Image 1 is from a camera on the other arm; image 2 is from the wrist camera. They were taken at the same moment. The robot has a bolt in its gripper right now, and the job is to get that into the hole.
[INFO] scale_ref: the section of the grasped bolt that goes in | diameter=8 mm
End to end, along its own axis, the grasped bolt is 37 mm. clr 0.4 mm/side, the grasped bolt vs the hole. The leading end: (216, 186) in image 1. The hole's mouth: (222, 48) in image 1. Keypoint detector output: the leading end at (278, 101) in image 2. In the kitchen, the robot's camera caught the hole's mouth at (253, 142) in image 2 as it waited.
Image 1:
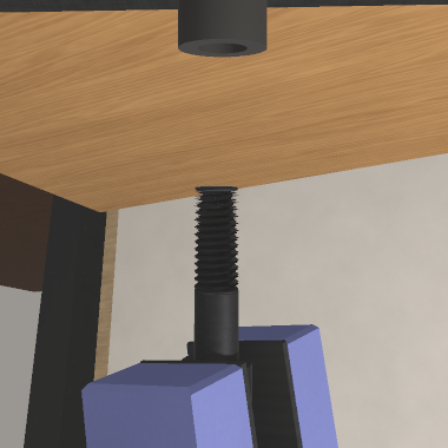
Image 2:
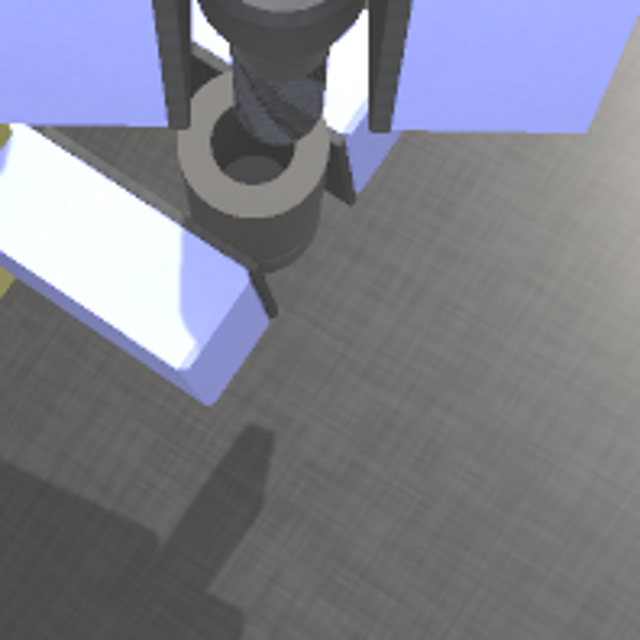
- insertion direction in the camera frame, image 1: [0.00, -1.00, 0.07]
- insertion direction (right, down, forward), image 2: [-0.02, 0.06, 1.00]
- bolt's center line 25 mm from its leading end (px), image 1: (216, 330)
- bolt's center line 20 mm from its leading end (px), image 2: (280, 22)
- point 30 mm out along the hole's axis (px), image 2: (249, 45)
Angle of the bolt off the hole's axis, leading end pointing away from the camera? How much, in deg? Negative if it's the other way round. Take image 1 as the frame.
0.0
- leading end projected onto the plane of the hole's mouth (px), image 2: (277, 172)
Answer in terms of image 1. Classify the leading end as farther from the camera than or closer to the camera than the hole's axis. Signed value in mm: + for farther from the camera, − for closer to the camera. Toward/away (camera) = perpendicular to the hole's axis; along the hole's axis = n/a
4
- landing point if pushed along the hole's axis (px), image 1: (216, 52)
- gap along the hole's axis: 24 mm
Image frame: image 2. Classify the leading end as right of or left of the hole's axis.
right
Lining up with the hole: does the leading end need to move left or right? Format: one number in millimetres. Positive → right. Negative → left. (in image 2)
-2
